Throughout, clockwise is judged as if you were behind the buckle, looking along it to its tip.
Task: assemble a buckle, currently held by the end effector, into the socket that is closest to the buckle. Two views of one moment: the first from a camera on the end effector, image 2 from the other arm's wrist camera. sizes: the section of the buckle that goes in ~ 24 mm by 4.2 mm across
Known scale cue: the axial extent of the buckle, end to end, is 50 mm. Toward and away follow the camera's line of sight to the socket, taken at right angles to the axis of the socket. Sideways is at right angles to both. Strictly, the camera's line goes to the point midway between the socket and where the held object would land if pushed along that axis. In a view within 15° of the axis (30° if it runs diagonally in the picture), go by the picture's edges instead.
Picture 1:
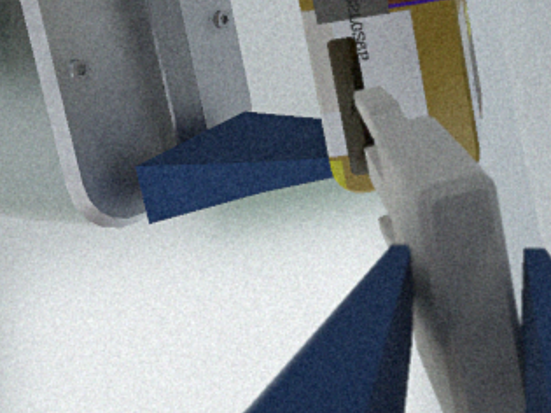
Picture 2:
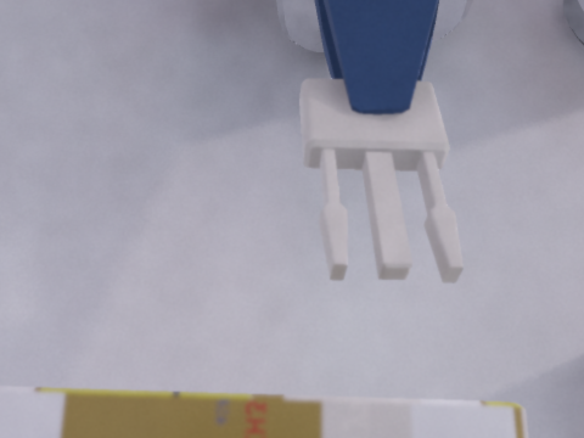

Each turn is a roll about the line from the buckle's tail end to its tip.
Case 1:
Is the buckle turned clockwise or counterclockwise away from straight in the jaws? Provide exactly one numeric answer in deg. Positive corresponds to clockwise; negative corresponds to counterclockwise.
-11.2
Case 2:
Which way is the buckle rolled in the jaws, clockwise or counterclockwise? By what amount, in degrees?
11.2° counterclockwise
